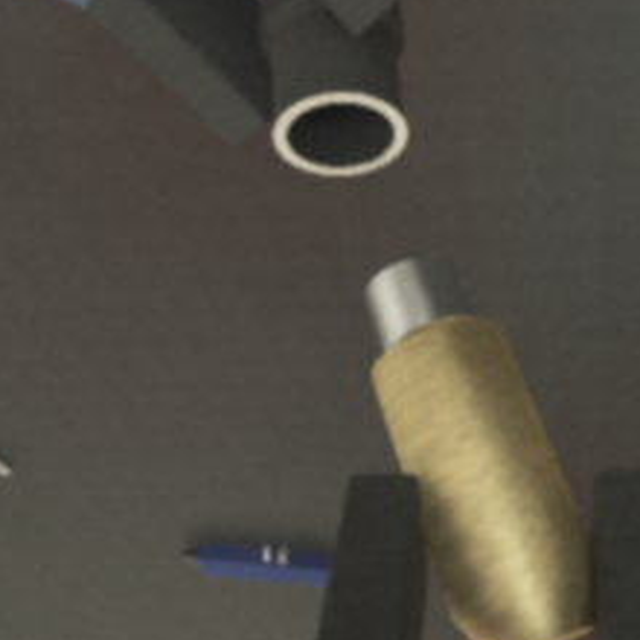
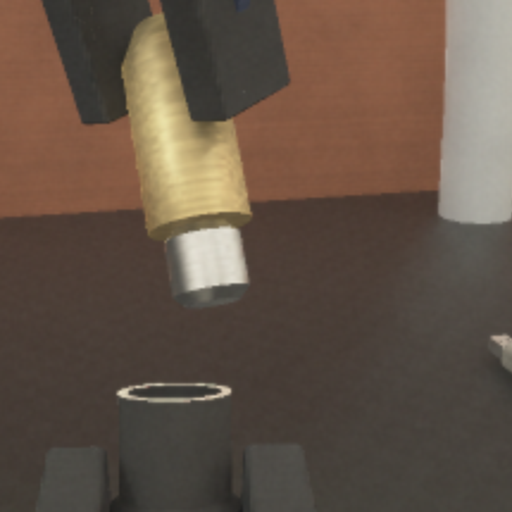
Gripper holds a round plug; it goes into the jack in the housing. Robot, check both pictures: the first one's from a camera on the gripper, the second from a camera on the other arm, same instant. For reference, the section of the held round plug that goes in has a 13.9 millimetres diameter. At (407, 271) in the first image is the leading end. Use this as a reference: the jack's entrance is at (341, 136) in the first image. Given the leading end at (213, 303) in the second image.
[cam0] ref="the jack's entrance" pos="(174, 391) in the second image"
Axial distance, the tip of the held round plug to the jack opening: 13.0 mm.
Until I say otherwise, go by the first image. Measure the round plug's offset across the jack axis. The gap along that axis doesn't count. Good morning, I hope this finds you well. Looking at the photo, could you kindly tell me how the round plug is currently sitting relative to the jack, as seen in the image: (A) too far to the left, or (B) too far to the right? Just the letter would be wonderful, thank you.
B
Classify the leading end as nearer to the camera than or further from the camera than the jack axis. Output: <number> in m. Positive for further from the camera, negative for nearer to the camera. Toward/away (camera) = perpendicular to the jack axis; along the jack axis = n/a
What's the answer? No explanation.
0.0156
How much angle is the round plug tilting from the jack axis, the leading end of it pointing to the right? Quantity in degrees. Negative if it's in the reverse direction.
-12.1
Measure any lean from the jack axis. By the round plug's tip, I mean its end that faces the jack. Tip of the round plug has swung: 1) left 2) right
1
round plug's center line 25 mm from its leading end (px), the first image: (465, 428)
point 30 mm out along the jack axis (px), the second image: (172, 196)
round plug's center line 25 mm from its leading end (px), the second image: (189, 169)
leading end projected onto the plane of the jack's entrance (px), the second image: (214, 377)
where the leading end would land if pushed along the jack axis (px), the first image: (399, 196)
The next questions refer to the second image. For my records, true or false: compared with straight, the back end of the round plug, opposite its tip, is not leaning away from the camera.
False
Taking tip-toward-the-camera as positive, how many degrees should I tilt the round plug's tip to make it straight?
-8.3 degrees
